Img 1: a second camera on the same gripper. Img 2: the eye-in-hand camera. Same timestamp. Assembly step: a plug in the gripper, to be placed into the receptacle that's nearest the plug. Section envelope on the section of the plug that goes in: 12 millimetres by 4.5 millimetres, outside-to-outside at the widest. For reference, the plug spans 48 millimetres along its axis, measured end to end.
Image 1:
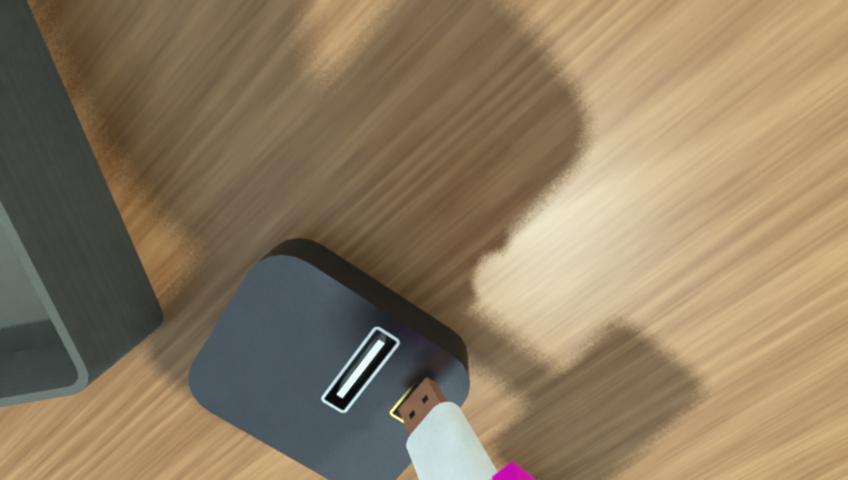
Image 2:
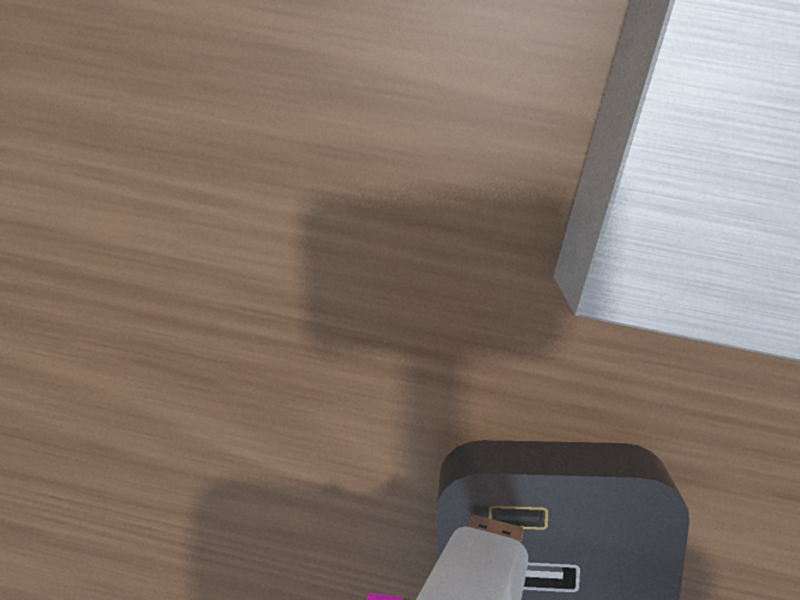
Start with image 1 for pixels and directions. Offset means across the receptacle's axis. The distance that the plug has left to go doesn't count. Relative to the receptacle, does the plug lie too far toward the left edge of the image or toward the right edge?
It lies too far toward the right edge.

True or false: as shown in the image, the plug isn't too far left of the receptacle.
True

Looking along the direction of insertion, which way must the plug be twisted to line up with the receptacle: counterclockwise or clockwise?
counterclockwise

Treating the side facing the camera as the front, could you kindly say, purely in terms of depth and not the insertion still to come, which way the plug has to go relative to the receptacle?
Toward the back

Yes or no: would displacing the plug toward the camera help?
No

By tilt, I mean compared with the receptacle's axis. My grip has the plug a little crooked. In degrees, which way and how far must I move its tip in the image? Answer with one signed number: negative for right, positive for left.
-22°

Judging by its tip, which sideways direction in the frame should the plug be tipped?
Right
